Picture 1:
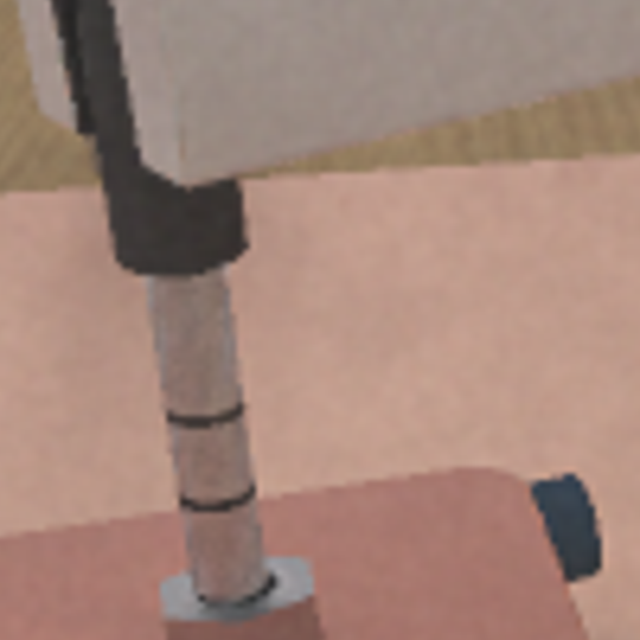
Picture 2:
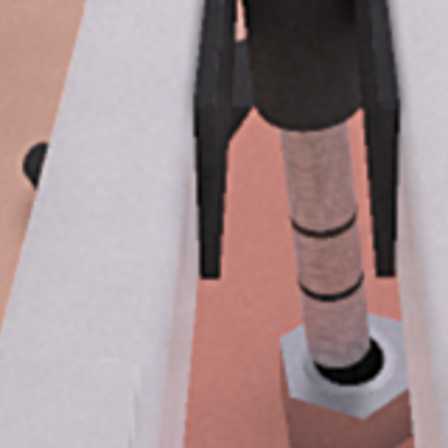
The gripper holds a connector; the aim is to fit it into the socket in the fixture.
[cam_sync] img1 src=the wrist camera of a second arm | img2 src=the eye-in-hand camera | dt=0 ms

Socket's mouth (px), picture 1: (237, 587)
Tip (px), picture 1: (231, 590)
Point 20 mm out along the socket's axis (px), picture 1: (196, 362)
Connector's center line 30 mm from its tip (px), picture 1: (181, 250)
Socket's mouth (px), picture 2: (348, 358)
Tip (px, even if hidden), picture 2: (339, 349)
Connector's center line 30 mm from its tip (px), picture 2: (310, 96)
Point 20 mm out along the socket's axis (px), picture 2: (350, 193)
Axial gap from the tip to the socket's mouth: 0 mm
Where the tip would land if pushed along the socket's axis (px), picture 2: (339, 351)
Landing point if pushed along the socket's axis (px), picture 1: (232, 594)

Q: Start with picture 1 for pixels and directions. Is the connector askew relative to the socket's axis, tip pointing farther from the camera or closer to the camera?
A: Farther

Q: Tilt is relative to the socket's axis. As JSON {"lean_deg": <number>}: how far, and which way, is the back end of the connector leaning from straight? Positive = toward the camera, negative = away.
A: {"lean_deg": 5}

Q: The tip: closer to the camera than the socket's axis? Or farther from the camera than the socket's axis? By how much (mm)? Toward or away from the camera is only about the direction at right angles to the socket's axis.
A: Closer, 1 mm

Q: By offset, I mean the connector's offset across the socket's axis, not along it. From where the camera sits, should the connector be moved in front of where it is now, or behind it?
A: behind

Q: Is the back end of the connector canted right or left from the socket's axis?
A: Right

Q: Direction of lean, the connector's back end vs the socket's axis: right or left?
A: Right

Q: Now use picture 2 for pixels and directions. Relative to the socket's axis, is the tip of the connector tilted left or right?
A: Right

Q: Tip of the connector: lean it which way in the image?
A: Left

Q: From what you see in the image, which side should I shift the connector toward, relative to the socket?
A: The right

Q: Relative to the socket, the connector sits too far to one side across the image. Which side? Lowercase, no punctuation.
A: left
